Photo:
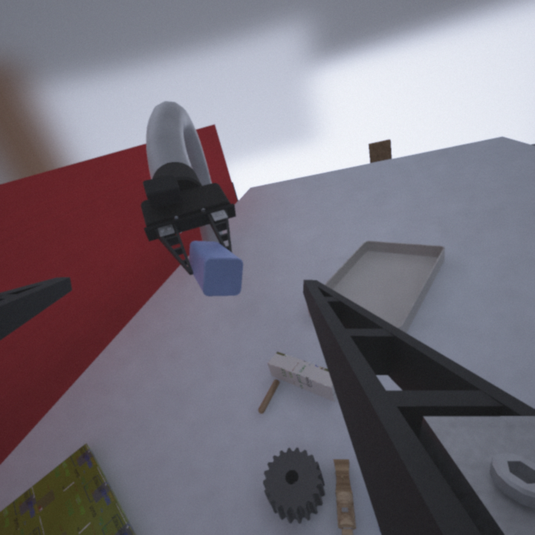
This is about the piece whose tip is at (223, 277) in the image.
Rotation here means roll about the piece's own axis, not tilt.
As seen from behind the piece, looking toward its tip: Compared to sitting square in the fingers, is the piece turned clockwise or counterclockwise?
Counterclockwise
